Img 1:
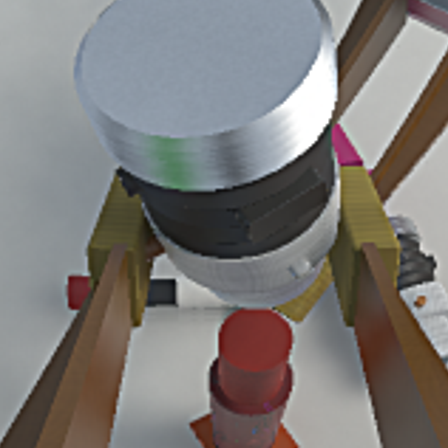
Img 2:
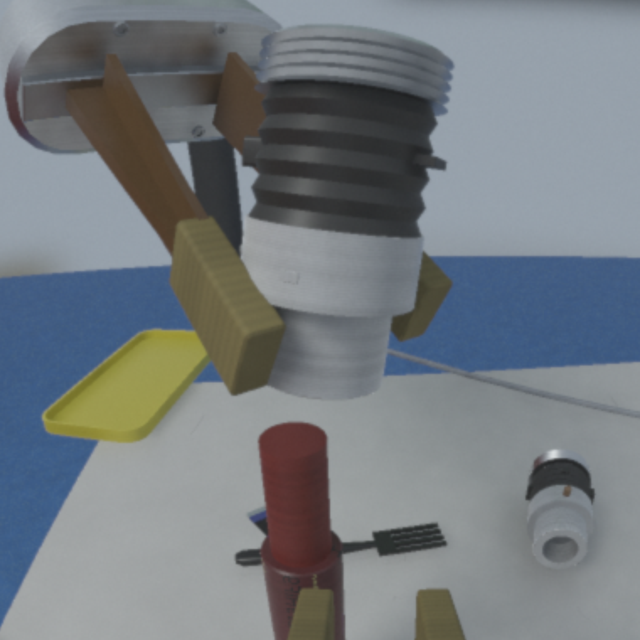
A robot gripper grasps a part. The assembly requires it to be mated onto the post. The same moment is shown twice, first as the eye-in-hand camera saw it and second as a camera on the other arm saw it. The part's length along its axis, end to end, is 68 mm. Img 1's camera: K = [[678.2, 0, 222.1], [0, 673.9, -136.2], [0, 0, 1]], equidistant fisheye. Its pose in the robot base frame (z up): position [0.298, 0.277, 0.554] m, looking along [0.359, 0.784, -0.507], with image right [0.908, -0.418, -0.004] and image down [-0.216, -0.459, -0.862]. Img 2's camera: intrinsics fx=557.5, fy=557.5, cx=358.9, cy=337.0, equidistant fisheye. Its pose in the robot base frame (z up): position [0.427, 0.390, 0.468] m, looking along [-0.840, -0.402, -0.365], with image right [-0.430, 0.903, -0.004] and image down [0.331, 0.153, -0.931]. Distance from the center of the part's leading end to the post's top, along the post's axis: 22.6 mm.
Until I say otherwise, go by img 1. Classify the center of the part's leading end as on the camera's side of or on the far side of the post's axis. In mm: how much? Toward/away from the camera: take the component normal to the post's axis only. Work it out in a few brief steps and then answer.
Img 1: bottom at [260, 252], post at [255, 338]
Img 2: bottom at [317, 374], post at [292, 439]
Let g be the gap along the axis, d the offset away from img 1's camera, and s the offset to the right in img 1
s ≈ -0.9 mm
In img 1 it looks 19.6 mm out along the axis: 0.33 g + 0.94 d + 0.01 s = 19.6
In img 2 it looks 13.3 mm out along the axis: 0.85 g - 0.47 d - 0.22 s = 13.3
Solving: g = 22.6 mm, d = 12.9 mm
Final answer: Far side, 12.9 mm

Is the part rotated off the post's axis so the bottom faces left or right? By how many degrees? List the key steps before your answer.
Bottom at [260, 252]
50 mm back along its center line: [220, 116]
If it were straight, that would be at [272, 115]
The difference has a component of 51.2 px left
At about 6.23 px/mm, that's 51.2 / 6.23 = 8.2 mm
Its tail end leans asin(8.2 / 50) = 9° that way, so its bottom points right
Final answer: Right, 9°
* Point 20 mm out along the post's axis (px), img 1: [258, 308]
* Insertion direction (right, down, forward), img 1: [0.00, 0.86, 0.51]
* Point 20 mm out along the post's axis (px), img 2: [287, 365]
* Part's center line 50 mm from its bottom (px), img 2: [346, 136]
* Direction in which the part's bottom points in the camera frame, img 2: [-0.13, 0.95, 0.27]
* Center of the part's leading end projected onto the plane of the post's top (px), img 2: [321, 462]
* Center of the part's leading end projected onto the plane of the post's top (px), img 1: [256, 291]

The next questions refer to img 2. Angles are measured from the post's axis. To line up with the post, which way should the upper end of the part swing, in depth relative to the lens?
Toward the lens

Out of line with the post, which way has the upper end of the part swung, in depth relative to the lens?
Away from the lens
